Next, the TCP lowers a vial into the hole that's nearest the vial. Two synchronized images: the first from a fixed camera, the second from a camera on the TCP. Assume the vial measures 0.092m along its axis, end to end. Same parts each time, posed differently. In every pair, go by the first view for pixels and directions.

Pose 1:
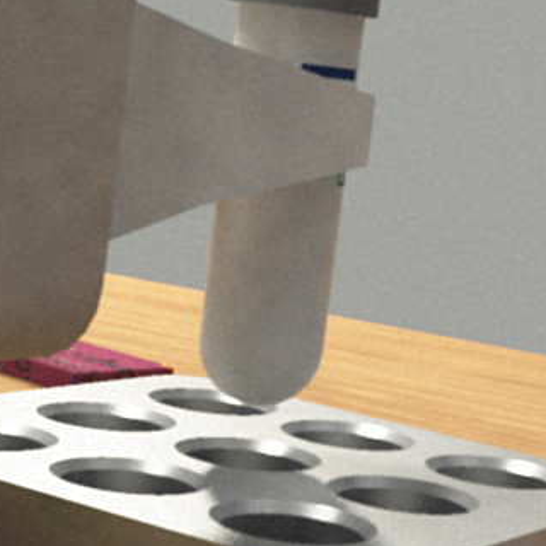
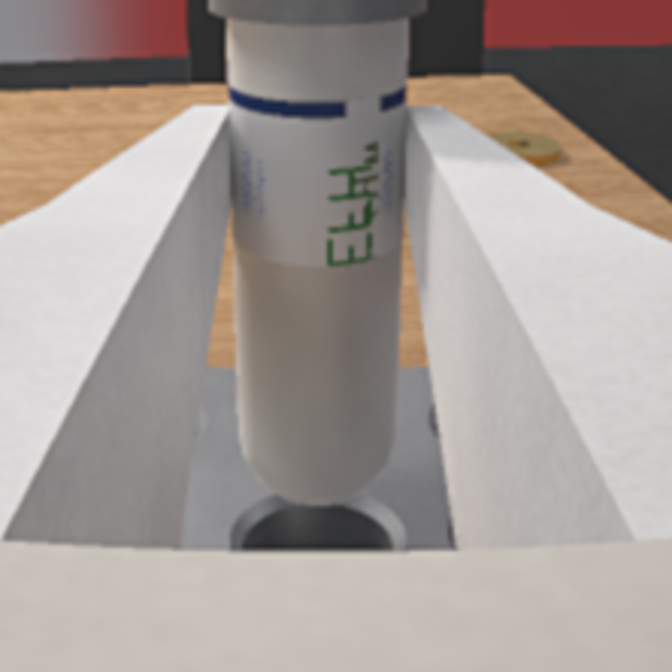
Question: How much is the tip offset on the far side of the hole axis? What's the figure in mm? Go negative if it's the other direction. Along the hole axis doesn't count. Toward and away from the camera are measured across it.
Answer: 0.0
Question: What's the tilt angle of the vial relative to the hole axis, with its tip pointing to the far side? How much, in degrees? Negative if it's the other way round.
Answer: 0
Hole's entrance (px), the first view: (247, 453)
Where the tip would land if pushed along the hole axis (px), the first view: (247, 453)
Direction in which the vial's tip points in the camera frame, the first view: [-0.13, 0.99, 0.08]

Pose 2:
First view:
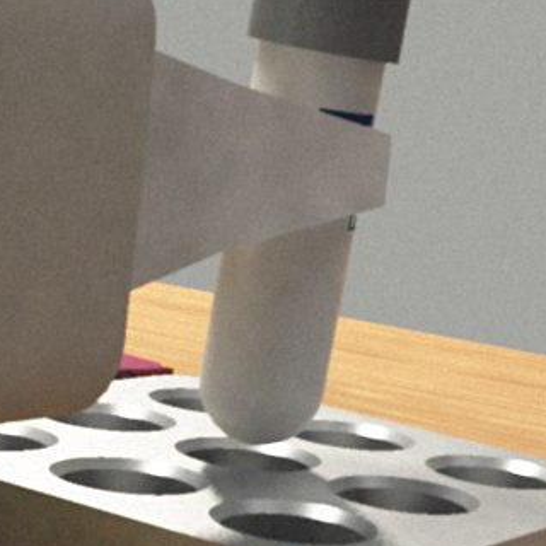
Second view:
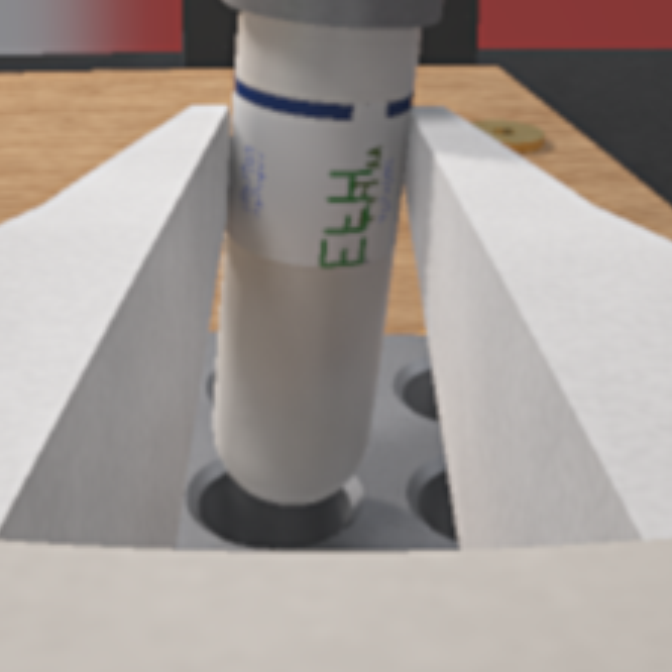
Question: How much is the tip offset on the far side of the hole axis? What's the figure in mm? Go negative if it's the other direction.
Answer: -3.0
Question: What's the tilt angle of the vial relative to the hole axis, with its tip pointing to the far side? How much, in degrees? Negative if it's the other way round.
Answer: 2
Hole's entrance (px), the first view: (247, 453)
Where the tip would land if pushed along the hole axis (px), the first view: (249, 456)
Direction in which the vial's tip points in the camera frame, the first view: [-0.19, 0.98, 0.11]

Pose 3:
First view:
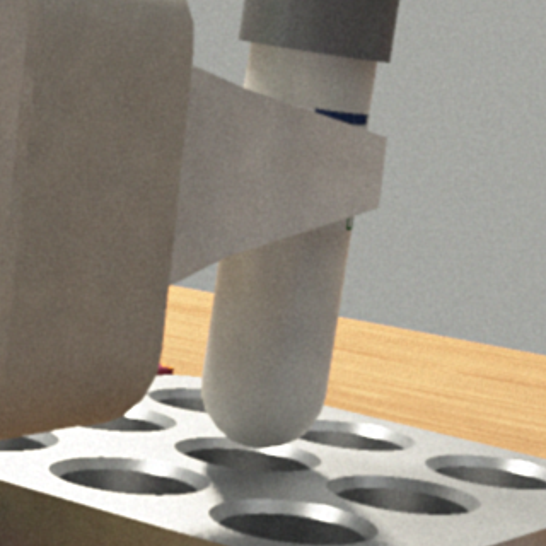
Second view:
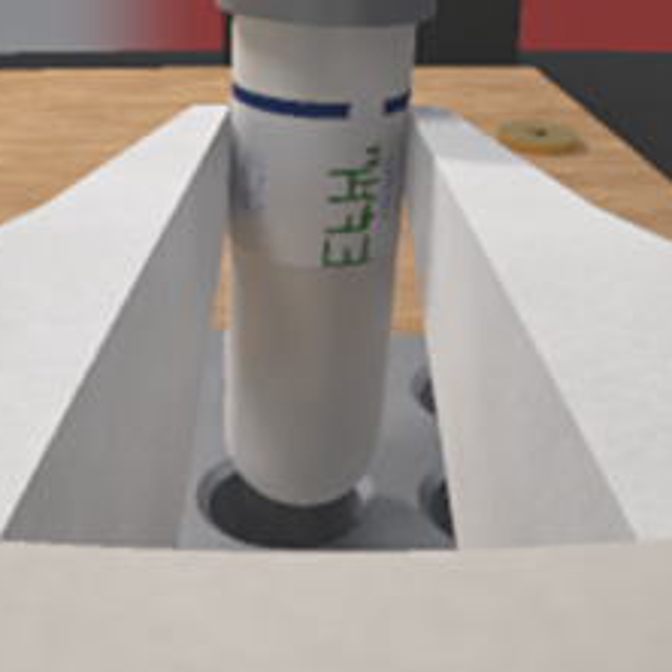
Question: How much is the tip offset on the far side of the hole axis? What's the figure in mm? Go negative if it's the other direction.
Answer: -2.7
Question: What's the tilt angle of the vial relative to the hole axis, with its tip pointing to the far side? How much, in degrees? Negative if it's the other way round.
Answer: 1
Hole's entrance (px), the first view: (247, 453)
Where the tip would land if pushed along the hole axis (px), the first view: (253, 457)
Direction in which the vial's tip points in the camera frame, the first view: [-0.15, 0.98, 0.09]

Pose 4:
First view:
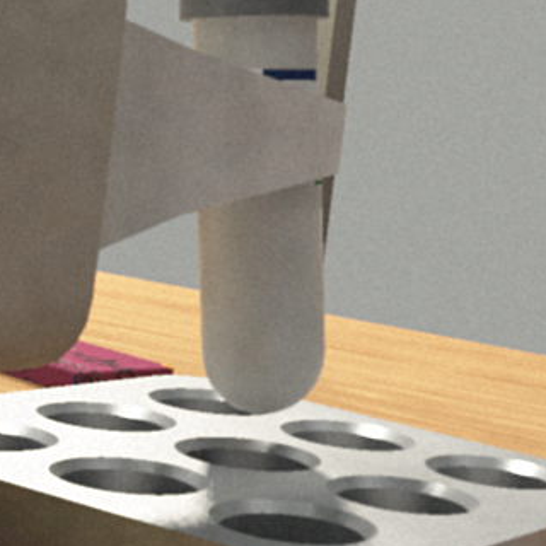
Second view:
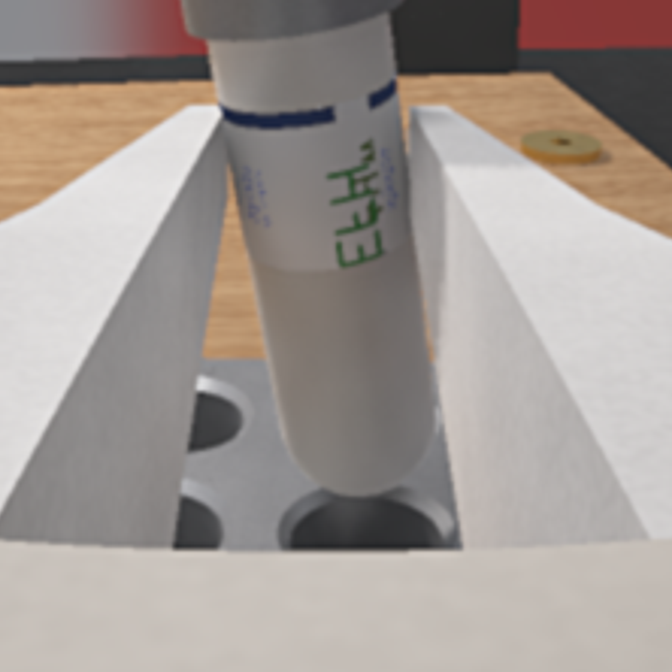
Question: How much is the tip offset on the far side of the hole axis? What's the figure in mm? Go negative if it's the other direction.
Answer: 3.6
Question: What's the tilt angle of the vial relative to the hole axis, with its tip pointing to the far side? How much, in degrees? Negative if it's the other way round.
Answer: -2
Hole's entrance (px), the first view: (247, 453)
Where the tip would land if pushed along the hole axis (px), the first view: (260, 451)
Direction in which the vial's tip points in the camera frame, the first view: [0.02, 1.00, 0.05]

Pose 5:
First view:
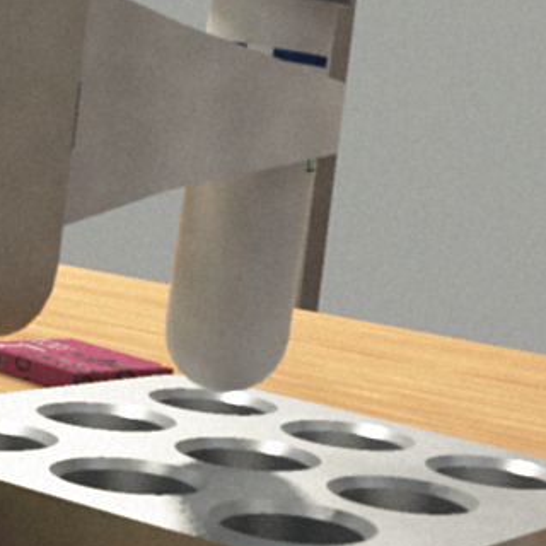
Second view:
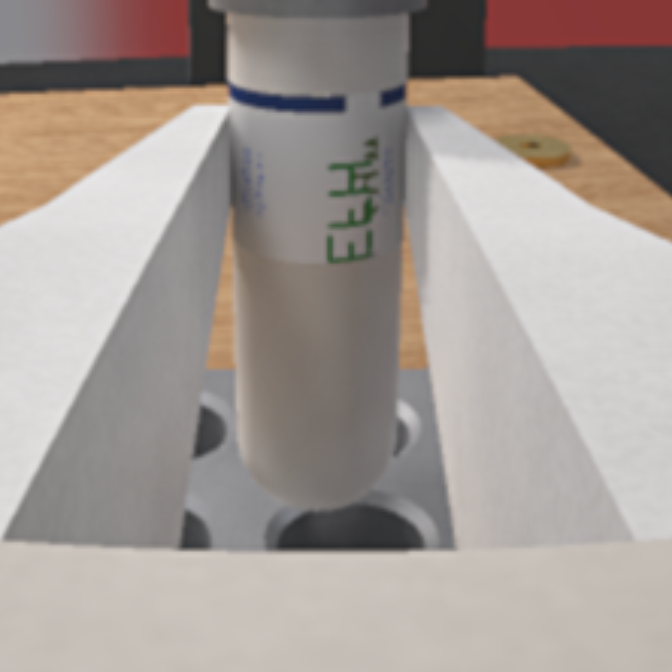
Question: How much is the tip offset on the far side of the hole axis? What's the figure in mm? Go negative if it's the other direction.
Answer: -0.3
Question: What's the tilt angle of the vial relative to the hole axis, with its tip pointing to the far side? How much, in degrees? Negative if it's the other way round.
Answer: -2
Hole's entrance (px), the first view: (247, 453)
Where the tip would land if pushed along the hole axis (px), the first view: (211, 449)
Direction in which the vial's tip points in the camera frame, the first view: [-0.15, 0.99, 0.04]

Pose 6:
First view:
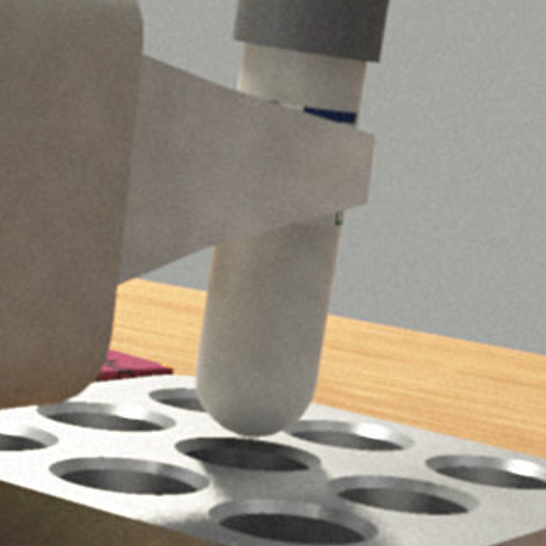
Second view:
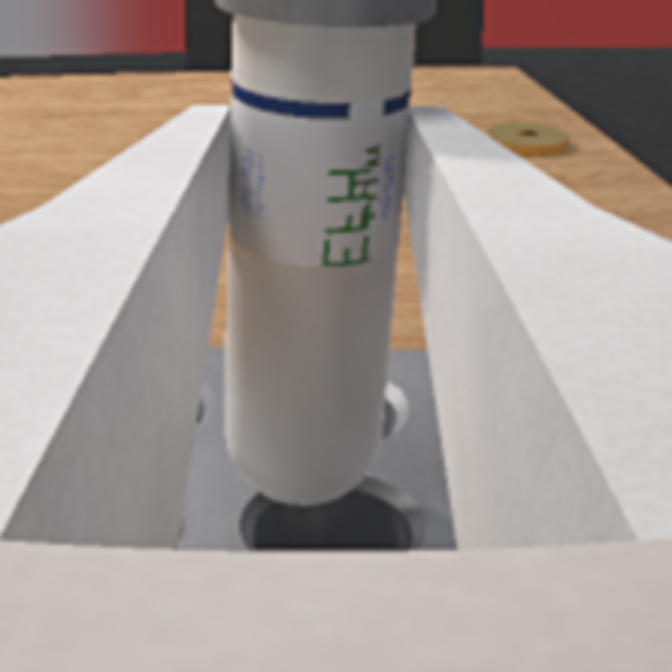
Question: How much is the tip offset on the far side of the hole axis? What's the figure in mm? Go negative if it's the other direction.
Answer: 8.2
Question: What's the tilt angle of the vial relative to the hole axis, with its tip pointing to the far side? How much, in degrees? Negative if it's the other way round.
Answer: 1
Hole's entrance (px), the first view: (247, 453)
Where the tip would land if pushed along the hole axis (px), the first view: (246, 444)
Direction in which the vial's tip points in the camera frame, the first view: [-0.16, 0.98, 0.10]
